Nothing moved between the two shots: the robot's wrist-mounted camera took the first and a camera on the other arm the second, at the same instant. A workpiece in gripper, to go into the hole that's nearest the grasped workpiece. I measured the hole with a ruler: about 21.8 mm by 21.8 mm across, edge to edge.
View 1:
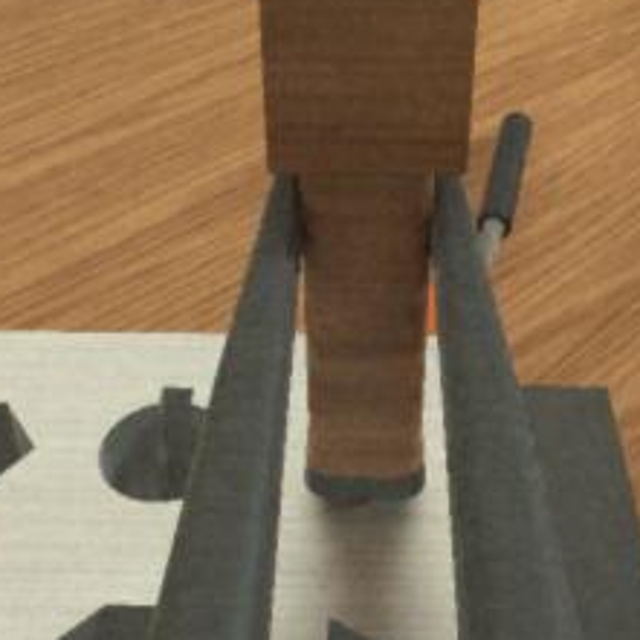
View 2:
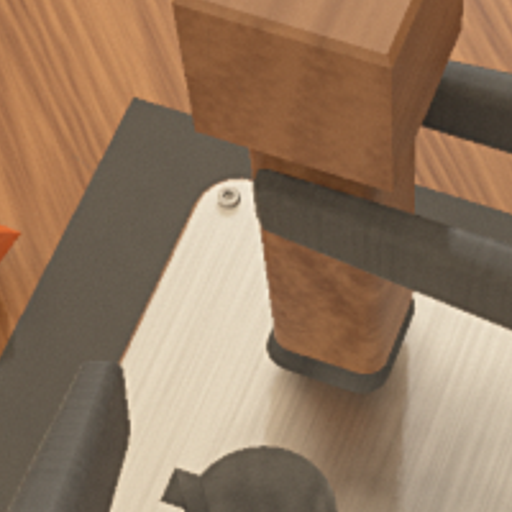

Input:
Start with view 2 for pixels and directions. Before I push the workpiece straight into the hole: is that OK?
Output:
Yes. It's lined up and straight, so push it straight in.
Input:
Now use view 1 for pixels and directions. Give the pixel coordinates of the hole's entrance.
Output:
(364, 452)
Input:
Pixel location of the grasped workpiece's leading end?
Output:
(365, 433)
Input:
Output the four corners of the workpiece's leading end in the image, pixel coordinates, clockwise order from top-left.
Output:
(313, 394), (418, 395), (421, 476), (308, 475)
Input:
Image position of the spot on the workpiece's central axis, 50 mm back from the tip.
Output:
(366, 206)
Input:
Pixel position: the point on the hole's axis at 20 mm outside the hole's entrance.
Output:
(365, 372)
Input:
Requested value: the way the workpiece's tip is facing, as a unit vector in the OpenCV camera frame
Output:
[0.01, 0.83, 0.56]
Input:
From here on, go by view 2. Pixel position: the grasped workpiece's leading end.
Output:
(344, 311)
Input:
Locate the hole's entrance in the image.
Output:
(341, 326)
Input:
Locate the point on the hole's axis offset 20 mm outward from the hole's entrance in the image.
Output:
(337, 268)
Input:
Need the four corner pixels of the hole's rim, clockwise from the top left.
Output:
(304, 255), (423, 292), (379, 400), (257, 360)
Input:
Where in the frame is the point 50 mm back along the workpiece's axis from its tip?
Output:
(334, 143)
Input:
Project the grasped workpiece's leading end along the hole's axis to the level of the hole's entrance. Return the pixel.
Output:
(344, 327)
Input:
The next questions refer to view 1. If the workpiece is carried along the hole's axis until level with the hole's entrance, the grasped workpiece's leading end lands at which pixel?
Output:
(365, 455)
